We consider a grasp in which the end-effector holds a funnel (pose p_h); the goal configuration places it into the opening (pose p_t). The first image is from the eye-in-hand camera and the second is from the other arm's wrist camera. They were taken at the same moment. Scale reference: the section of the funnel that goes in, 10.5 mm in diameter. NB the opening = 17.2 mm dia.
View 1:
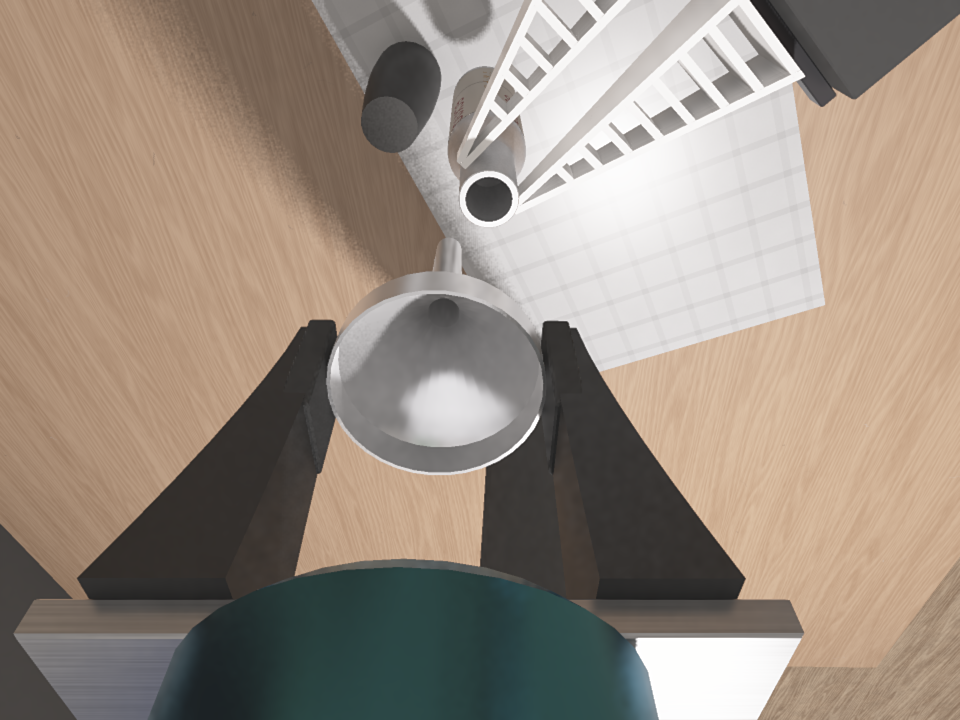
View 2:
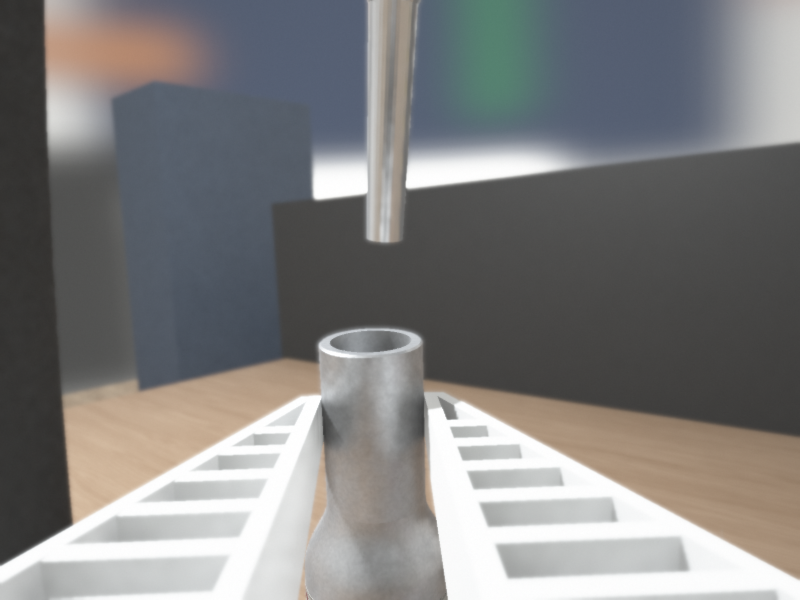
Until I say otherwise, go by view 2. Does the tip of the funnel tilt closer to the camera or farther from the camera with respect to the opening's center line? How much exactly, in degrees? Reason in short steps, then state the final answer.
If it were straight, the funnel would be seen about 84° from end-on
It's seen about 79° from end-on
Its rear end leans 84 - 79 = 5° closer to the camera, so its tip points farther from the camera
Final answer: 5 deg farther

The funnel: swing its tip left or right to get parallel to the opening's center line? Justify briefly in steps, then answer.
Tip at [384, 238]
30 mm back along its center line: [389, 102]
If it were straight, that would be at [380, 103]
The difference has a component of 8.9 px right
At about 4.56 px/mm, that's 8.9 / 4.56 = 2.0 mm
Its rear end leans asin(2.0 / 30) = 4° that way, so its tip points left
Final answer: right

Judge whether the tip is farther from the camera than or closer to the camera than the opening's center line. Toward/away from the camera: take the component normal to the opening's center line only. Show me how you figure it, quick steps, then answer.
View 2: tip at [384, 238], opening at [370, 340]
View 1: tip at [449, 249], opening at [488, 199]
Let g be the gap along the axis, d the offset away from view 2's camera, and s the offset to the right in view 2
s ≈ 3.8 mm
In view 2 it looks 23.3 mm out along the axis: 0.96 g + 0.27 d = 23.3
In view 1 it looks -14.5 mm across the axis (right is positive): -0.71 d - 0.71 s = -14.5
Solving: g = 19.6 mm, d = 16.6 mm
Final answer: farther

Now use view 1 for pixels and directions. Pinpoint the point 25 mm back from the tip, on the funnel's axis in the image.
[446, 277]

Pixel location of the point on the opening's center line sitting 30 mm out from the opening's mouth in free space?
[490, 236]

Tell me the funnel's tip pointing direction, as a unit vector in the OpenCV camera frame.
[-0.01, -0.51, 0.86]

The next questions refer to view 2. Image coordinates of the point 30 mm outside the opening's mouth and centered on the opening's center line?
[365, 196]

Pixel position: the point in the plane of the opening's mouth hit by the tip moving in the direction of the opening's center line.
[387, 321]

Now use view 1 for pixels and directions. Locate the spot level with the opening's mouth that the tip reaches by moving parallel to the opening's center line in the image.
[450, 225]

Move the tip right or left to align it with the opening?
right

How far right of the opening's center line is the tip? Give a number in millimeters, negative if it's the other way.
-13.7
